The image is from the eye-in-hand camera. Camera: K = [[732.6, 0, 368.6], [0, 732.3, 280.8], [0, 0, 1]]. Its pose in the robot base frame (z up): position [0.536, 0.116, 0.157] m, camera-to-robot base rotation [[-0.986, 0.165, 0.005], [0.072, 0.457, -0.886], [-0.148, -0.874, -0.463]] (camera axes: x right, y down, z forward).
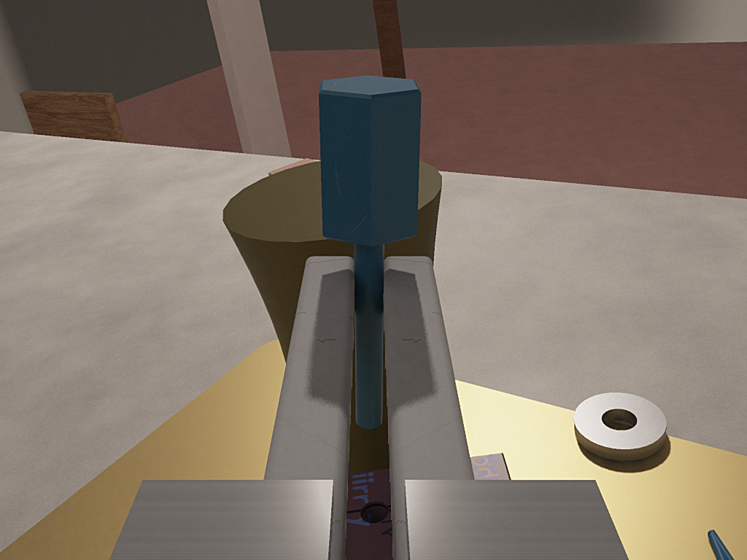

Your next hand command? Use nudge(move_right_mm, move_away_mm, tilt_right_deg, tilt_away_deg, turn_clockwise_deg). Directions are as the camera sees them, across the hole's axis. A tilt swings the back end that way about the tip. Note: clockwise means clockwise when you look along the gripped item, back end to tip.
nudge(-2.2, -0.7, -9, -2, 0)

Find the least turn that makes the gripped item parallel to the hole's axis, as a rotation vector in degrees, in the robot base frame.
[-2, 9, 0]

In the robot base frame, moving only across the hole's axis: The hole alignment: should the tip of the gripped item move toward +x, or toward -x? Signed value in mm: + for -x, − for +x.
-2.2

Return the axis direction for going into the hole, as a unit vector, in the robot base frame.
[0.00, 0.00, -1.00]

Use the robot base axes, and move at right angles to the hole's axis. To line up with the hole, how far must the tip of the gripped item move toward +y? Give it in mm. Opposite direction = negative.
+0.8

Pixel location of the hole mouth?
(374, 512)

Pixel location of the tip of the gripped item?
(369, 424)

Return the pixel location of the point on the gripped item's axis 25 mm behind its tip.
(369, 308)

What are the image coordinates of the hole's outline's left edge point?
(360, 514)

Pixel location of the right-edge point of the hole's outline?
(388, 509)

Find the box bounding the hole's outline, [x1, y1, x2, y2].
[360, 501, 389, 523]

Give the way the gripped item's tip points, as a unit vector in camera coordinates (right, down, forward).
[0.00, 0.91, 0.42]

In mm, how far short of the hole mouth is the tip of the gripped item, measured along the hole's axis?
21.8 mm

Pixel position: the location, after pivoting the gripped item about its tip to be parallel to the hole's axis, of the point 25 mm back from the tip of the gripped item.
(348, 313)

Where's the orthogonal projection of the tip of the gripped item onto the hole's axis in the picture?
(358, 429)

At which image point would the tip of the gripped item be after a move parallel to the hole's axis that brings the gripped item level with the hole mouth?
(384, 507)
